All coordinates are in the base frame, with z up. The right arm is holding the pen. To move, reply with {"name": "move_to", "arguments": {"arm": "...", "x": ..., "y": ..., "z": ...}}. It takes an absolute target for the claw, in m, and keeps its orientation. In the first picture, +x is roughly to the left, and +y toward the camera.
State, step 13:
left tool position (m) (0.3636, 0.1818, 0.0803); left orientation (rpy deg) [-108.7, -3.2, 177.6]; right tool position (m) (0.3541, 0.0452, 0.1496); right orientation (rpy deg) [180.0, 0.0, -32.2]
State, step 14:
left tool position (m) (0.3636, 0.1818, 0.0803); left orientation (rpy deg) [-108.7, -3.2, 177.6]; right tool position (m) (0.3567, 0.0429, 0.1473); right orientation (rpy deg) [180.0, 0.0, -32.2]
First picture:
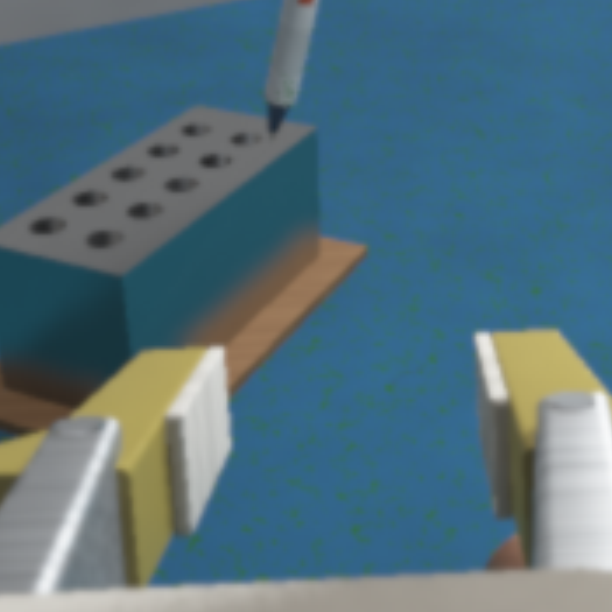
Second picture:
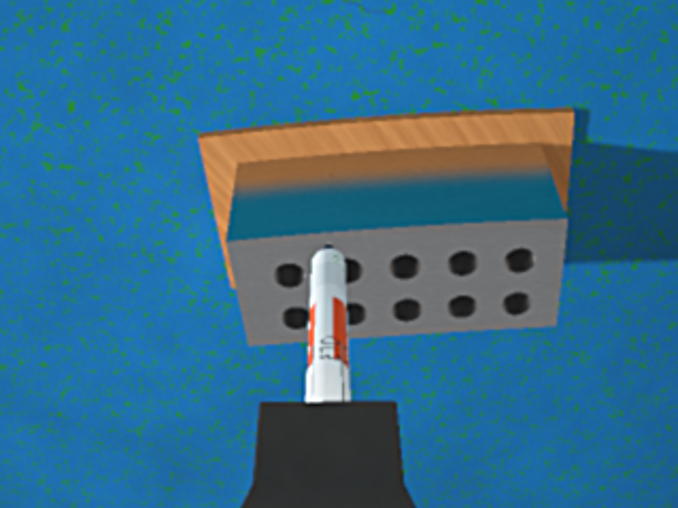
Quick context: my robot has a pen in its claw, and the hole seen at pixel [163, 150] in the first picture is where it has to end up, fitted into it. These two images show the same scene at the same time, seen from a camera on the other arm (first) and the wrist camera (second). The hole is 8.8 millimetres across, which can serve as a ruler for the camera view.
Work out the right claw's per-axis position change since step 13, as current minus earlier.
(0.0026, -0.0023, -0.0023)
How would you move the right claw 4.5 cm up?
{"name": "move_to", "arguments": {"arm": "right", "x": 0.3567, "y": 0.0429, "z": 0.1923}}
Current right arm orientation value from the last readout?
[180.0, 0.0, -32.2]
